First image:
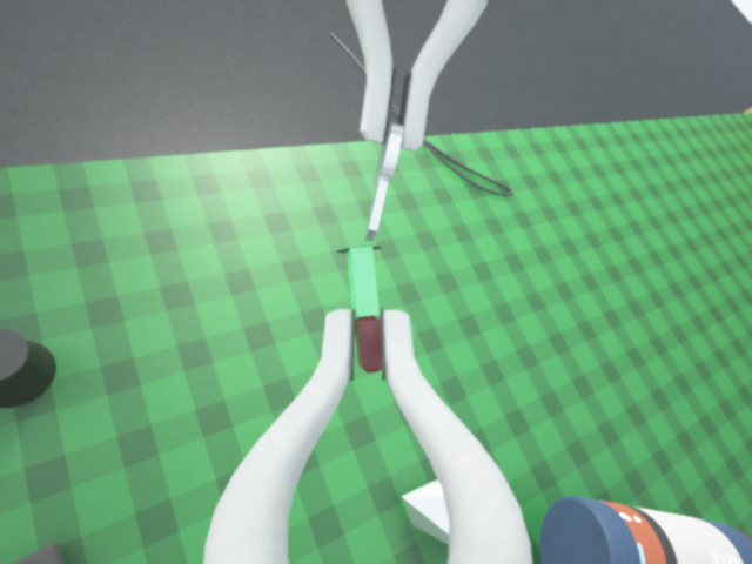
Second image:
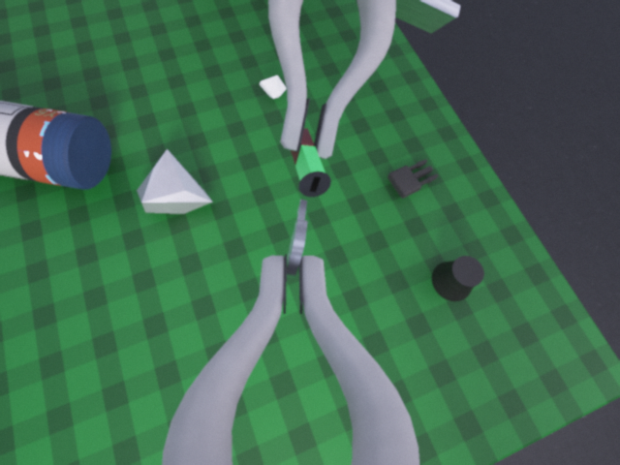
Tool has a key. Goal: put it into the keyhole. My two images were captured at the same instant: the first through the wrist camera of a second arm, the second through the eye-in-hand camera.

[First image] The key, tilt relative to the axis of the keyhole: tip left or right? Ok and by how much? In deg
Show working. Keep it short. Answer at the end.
Tip at [368, 240]
30 mm back along its center line: [389, 149]
If it were straight, that would be at [359, 147]
The difference has a component of 29.4 px right
At about 3.14 px/mm, that's 29.4 / 3.14 = 9.4 mm
Its tail end leans asin(9.4 / 30) = 18° that way, so its tip points left
Answer: Left, 18 degrees
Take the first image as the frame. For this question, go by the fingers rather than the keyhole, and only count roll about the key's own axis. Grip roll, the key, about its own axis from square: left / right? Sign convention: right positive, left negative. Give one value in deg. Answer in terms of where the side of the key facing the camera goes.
-11
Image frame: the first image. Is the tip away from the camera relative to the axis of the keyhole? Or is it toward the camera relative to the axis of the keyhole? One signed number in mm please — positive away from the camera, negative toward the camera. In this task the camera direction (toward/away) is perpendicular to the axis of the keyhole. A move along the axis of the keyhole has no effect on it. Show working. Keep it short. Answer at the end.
The first image: tip at [368, 240], keyhole at [359, 249]
The second image: tip at [302, 203], keyhole at [314, 184]
Let g be the gap along the axis, d the offset away from the first image's camera, and s the offset to the right in the first image
s ≈ 3.2 mm
In the first image it looks 2.6 mm out along the axis: 0.99 g - 0.12 d = 2.6
In the second image it looks 5.5 mm out along the axis: 0.67 g + 0.58 d - 0.46 s = 5.5
Solving: g = 3.6 mm, d = 7.9 mm
Answer: 7.9
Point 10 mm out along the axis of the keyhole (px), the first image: [356, 216]
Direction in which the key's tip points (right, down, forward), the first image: [-0.22, 0.97, -0.05]
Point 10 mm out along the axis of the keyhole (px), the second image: [320, 200]
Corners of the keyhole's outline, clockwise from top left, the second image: [314, 176], [320, 177], [315, 192], [309, 191]
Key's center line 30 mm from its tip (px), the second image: [295, 252]
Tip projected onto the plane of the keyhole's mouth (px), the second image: [301, 197]
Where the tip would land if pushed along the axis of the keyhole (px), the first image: [370, 251]
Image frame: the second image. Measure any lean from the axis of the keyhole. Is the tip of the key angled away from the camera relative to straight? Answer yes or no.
yes
